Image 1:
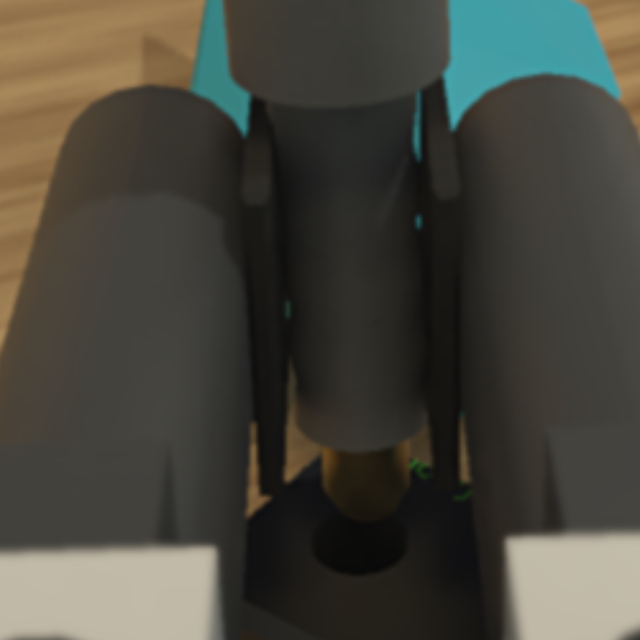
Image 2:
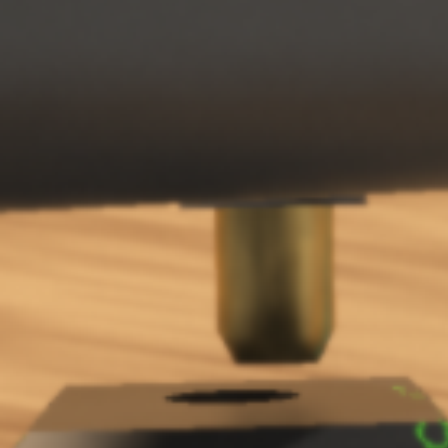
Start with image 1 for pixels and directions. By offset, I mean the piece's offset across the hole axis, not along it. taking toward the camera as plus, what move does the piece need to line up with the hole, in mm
+2.0 mm
